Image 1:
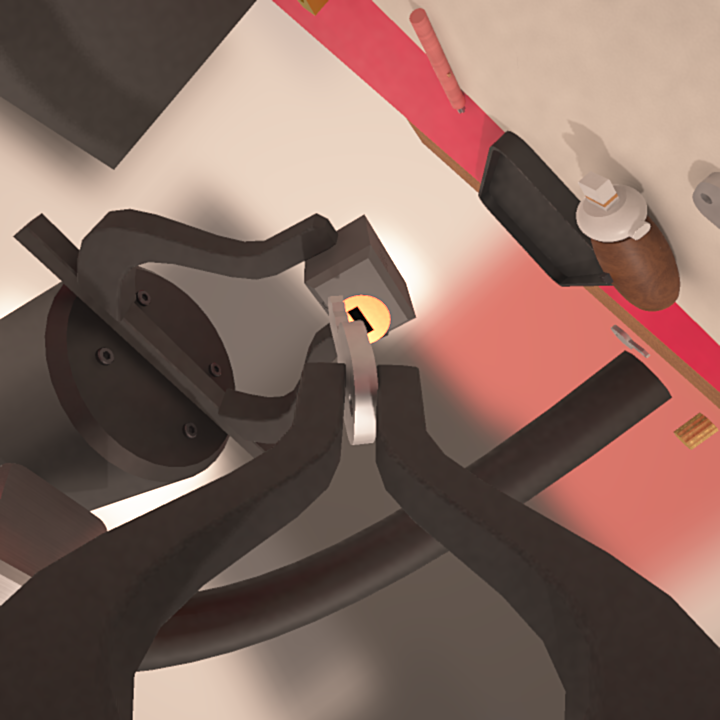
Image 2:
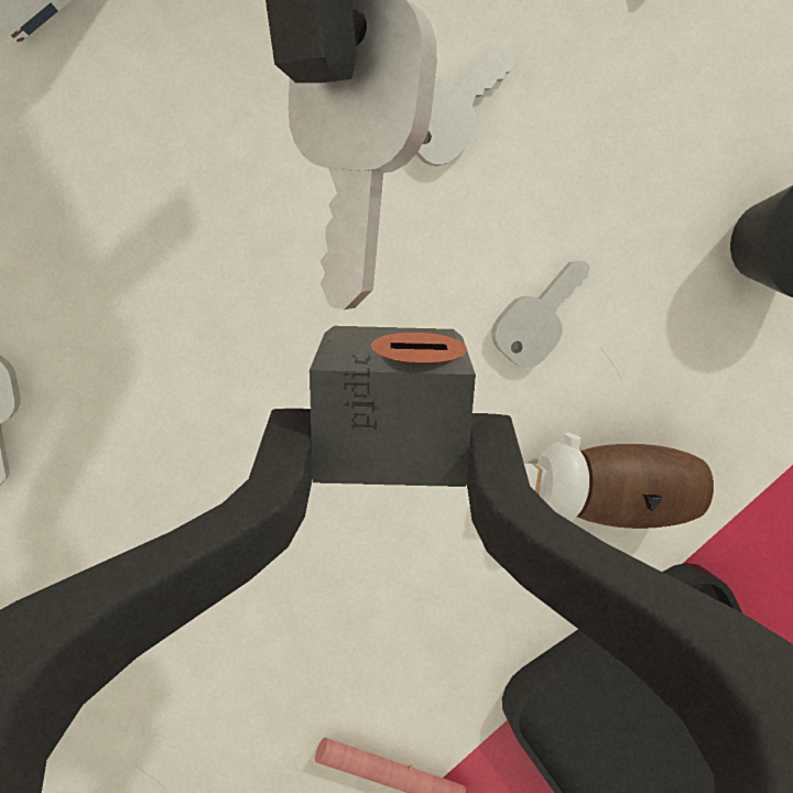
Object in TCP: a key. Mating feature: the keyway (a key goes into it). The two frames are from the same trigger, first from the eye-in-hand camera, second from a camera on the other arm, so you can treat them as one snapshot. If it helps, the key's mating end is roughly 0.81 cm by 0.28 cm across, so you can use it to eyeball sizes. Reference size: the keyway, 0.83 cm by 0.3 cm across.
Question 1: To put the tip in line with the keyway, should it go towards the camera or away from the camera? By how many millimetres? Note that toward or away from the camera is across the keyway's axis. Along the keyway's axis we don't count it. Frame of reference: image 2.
0.6 mm away
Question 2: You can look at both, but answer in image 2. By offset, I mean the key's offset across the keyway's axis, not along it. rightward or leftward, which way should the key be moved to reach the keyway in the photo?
rightward
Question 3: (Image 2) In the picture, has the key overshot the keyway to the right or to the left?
It has overshot to the left.
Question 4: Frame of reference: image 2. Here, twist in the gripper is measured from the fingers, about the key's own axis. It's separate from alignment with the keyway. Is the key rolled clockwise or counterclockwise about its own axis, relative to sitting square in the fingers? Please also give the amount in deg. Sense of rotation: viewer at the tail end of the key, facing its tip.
0.4° clockwise
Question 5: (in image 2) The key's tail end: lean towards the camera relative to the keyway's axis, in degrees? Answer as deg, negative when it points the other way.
-4.7
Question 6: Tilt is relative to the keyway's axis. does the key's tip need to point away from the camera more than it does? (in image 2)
yes
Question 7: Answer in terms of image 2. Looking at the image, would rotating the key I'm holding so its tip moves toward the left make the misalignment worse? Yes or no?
Yes
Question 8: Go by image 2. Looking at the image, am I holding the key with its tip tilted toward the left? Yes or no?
Yes
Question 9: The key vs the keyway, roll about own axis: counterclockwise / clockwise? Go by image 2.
Clockwise
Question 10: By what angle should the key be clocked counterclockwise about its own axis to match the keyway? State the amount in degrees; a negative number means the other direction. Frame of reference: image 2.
32.3
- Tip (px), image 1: (334, 301)
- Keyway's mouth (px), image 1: (360, 320)
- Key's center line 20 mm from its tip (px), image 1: (348, 355)
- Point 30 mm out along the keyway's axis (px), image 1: (371, 403)
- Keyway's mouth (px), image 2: (418, 346)
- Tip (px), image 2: (342, 307)
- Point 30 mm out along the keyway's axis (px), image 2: (429, 120)
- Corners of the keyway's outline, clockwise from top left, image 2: (390, 342), (446, 344), (448, 350), (390, 349)
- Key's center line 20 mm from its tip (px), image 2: (353, 155)
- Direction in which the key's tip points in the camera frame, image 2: [-0.10, 0.95, 0.31]
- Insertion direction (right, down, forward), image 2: [-0.03, 0.92, 0.39]
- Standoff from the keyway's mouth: 5.7 mm
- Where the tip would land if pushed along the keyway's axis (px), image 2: (342, 346)
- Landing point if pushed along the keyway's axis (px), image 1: (333, 288)
